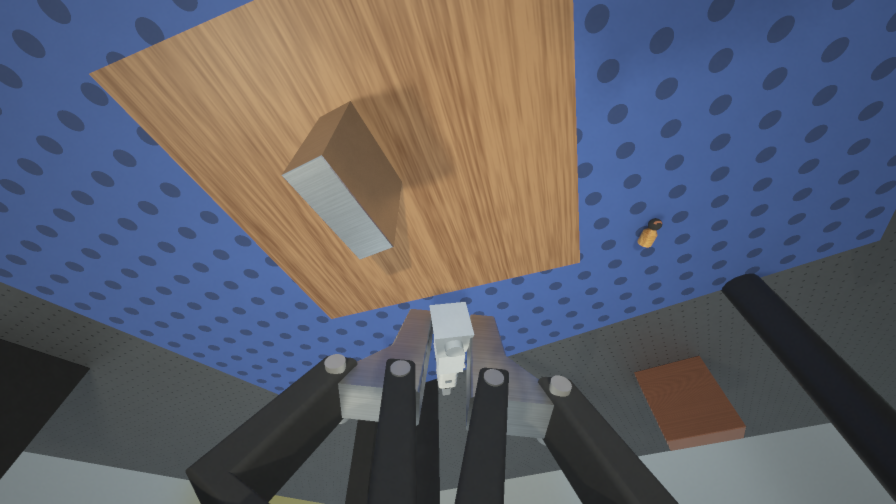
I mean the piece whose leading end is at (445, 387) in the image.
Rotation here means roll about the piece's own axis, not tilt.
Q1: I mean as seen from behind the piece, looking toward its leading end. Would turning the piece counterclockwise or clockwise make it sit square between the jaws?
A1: clockwise
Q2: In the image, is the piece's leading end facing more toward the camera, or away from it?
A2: away
